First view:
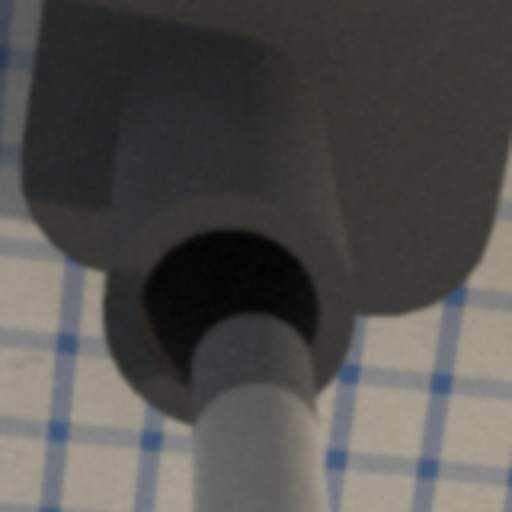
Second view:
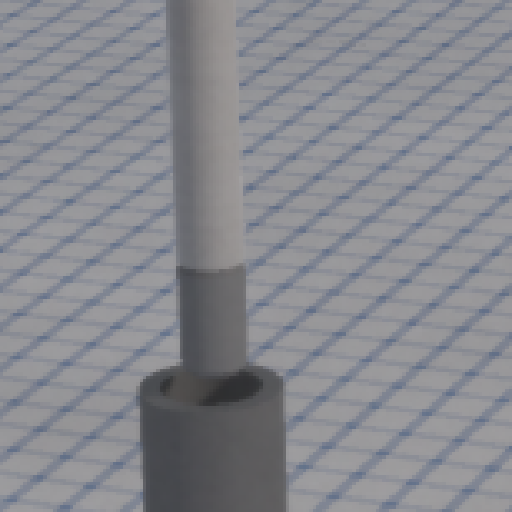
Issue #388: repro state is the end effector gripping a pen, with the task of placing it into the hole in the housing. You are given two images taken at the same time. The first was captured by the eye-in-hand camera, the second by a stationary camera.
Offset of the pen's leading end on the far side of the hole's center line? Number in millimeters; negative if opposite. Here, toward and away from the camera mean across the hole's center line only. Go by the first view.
3
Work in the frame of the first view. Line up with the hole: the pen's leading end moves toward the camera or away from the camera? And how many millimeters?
3 mm toward
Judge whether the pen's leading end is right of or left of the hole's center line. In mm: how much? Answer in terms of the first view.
1 mm right
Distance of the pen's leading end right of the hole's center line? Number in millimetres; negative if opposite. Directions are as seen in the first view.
1
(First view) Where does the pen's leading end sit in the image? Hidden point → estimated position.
(251, 365)
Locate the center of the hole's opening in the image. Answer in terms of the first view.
(229, 314)
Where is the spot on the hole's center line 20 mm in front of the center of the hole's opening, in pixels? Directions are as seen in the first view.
(233, 418)
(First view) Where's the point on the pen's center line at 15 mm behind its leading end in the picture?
(256, 446)
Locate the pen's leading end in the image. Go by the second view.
(214, 369)
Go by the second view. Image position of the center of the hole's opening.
(210, 386)
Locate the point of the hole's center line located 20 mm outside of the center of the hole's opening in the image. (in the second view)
(205, 235)
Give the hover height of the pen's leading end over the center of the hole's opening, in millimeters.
3
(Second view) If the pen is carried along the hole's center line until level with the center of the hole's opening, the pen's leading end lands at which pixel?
(215, 394)
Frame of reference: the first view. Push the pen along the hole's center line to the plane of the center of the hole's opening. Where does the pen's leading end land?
(250, 348)
